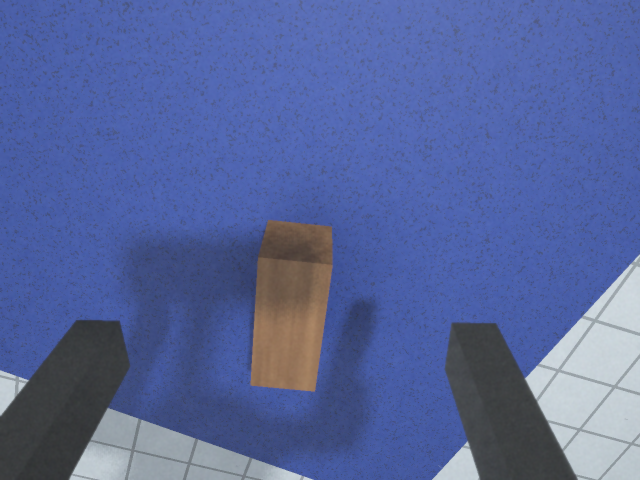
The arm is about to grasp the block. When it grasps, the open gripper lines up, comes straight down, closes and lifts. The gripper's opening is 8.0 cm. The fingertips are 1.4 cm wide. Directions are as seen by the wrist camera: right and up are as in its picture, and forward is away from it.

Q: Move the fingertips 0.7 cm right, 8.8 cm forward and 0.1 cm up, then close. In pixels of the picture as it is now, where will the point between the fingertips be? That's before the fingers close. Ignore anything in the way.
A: (316, 295)

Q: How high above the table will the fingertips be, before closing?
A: 2.1 cm

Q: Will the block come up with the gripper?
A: Yes.
